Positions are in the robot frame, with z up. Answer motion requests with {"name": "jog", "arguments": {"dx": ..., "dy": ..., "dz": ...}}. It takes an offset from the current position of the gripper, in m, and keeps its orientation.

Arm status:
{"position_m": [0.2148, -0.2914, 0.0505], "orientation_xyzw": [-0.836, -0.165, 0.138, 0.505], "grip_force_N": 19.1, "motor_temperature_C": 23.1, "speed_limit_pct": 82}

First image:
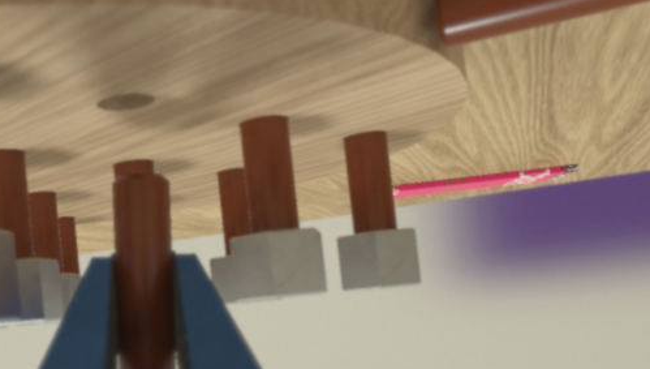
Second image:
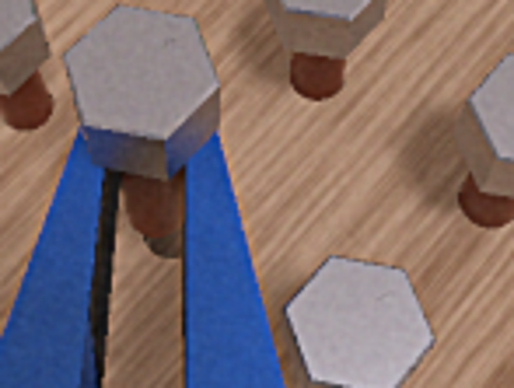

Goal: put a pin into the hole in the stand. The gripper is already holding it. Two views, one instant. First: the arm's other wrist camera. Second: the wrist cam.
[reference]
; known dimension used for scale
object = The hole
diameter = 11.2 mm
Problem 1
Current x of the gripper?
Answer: 0.2148 m
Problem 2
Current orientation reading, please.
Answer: [-0.836, -0.165, 0.138, 0.505]
